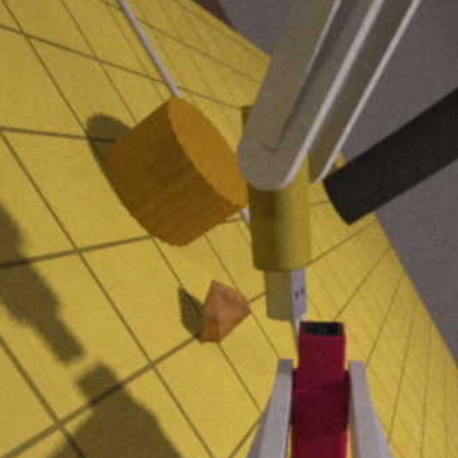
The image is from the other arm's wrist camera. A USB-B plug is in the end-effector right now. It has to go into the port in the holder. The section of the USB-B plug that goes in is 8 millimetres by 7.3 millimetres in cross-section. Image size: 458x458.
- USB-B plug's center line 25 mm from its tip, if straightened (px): (286, 205)
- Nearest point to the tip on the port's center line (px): (322, 317)
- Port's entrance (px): (322, 328)
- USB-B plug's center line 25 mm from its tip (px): (279, 205)

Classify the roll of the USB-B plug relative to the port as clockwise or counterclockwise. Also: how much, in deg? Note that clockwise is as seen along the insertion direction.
Clockwise, 20 deg

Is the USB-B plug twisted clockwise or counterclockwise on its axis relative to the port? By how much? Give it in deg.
Clockwise, 20 deg

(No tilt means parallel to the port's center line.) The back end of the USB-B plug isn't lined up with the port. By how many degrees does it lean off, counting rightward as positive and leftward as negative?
-4°

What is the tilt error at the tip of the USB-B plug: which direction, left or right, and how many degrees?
Right, 4°
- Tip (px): (286, 315)
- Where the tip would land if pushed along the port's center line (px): (286, 327)

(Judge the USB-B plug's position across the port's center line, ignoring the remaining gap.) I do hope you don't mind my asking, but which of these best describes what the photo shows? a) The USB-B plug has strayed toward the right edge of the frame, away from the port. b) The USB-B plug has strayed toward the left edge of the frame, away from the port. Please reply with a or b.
b
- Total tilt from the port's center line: 4 deg
